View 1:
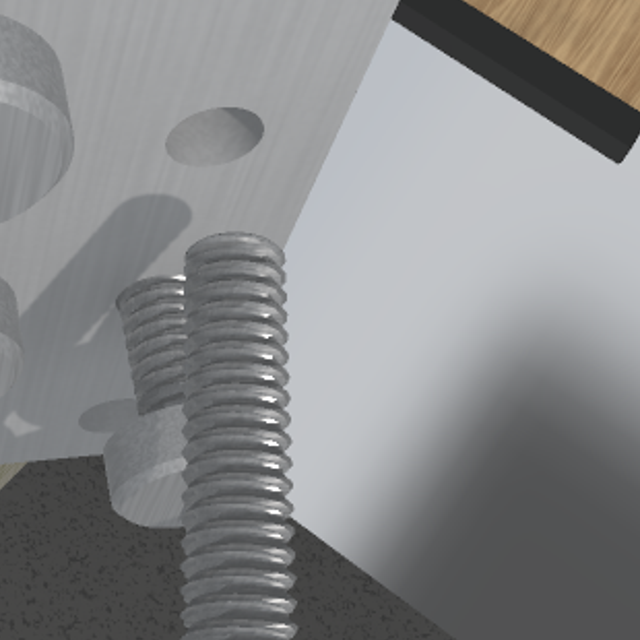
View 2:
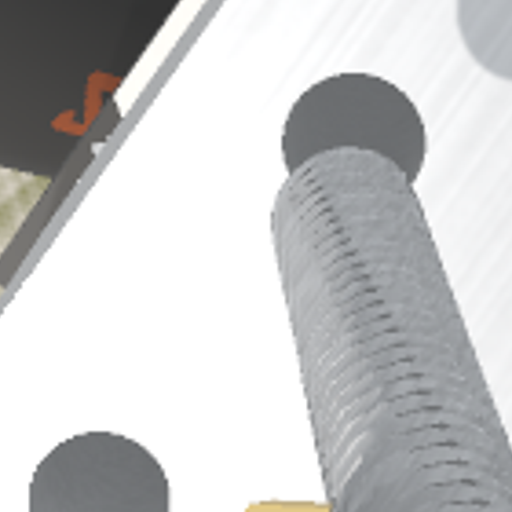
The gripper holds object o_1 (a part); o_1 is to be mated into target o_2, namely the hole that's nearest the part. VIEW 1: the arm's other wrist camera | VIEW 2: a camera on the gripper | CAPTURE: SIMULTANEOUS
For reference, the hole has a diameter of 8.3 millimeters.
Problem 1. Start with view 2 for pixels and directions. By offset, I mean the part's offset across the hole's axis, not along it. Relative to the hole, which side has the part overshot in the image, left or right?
Right
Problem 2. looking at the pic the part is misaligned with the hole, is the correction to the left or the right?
to the left
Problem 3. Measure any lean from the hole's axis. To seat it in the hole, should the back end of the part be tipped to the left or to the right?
left
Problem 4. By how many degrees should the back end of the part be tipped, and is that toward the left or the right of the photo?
11°, toward the left.
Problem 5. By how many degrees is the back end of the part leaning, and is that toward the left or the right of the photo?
11°, toward the right.
